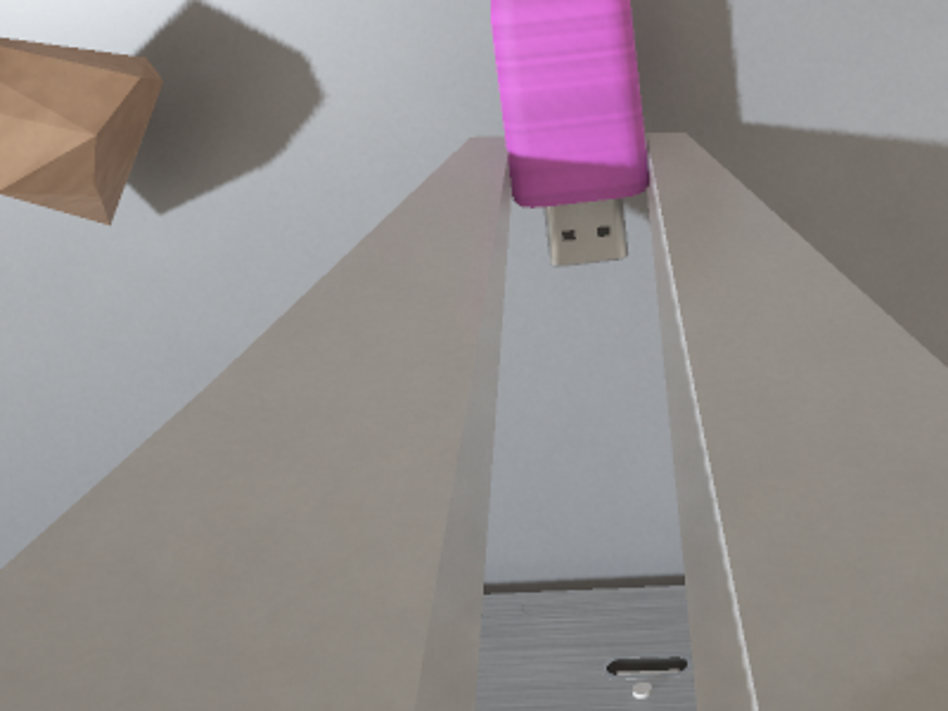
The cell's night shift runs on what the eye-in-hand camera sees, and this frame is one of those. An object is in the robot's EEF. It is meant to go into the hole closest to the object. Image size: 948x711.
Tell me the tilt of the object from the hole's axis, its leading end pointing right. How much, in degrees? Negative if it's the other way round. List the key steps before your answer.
Leading end at (589, 260)
20 mm back along its center line: (568, 73)
If it were straight, that would be at (568, 73)
The difference has a component of 0.0 px left
At about 9.75 px/mm, that's 0.0 / 9.75 = 0.0 mm
Its rear end leans asin(0.0 / 20) = 0° that way
So: 0
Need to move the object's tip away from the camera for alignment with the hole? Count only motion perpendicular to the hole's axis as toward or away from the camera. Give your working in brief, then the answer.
Leading end at (589, 260), hole at (647, 666)
Gap along the axis ≈ 43.0 mm
Pushed straight in, it lands at (633, 637)
Its miss has a component of 30.4 px away from the camera
Scale that way ≈ 5.54 px/mm
Offset = 30.4 / 5.54 = 5.5 mm
So: No
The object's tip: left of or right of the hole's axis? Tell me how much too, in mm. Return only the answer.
1.1 mm left
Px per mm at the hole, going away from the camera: 5.8
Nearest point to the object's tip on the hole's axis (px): (602, 275)
